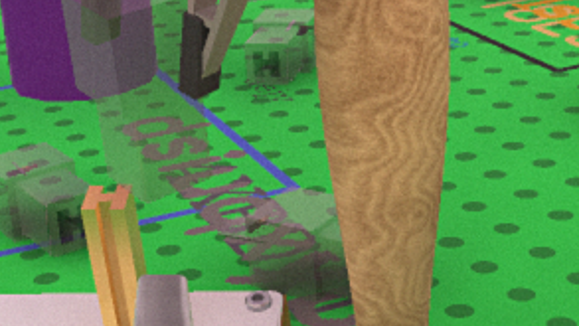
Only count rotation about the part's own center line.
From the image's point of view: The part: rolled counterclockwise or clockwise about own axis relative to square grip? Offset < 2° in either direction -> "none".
Clockwise
